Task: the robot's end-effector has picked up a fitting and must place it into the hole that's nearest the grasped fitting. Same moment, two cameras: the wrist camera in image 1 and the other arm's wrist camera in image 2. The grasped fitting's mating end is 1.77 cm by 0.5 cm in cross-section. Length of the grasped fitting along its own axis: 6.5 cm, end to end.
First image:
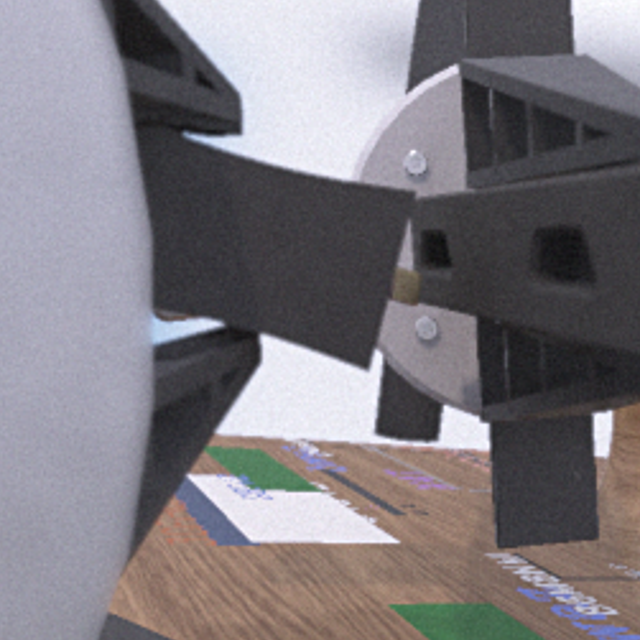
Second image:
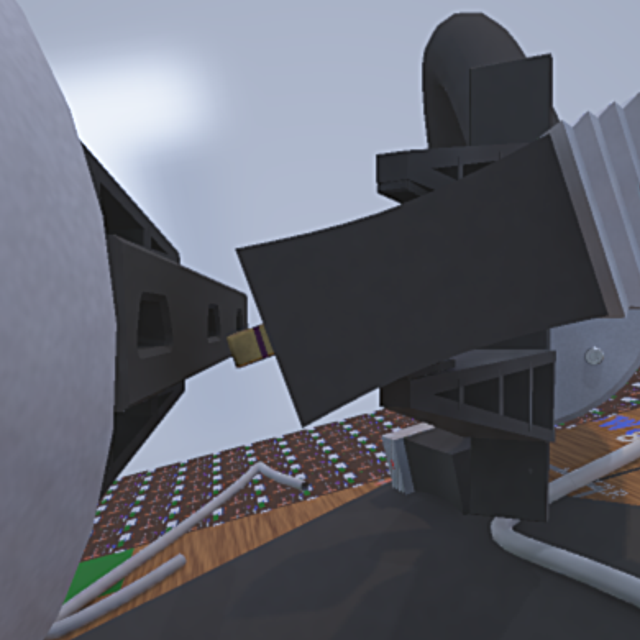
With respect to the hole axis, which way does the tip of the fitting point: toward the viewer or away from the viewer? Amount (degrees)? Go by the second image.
0 degrees
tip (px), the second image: (236, 350)
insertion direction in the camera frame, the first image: [0.95, -0.09, 0.31]
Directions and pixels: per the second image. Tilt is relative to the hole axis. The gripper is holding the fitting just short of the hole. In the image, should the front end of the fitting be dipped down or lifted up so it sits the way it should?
up
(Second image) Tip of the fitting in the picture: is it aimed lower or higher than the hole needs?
lower
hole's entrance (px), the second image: (156, 324)
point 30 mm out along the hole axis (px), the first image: (251, 266)
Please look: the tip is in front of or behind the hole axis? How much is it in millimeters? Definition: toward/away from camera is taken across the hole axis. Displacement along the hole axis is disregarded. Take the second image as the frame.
15.6 mm behind
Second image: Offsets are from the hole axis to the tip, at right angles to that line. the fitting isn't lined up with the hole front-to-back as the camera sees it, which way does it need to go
forward, toward the camera
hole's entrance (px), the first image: (433, 253)
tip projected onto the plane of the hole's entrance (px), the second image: (180, 352)
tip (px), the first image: (407, 287)
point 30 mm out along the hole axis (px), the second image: (383, 319)
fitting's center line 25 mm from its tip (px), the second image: (386, 295)
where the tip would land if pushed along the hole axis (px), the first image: (462, 283)
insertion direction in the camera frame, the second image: [-1.00, 0.02, -0.03]
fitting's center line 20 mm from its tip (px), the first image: (277, 253)
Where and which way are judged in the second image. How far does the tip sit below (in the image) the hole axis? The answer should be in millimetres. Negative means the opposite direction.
+4.0
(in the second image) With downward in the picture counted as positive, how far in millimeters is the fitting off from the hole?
+4.0 mm
